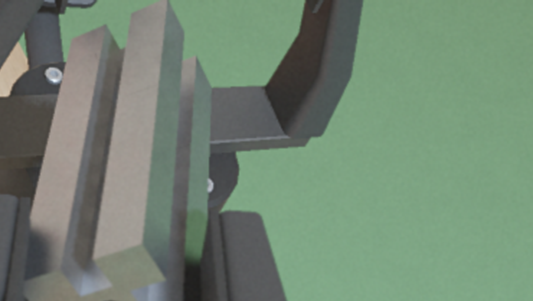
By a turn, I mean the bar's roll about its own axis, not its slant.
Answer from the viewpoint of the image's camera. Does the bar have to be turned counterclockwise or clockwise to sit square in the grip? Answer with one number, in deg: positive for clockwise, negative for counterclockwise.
32
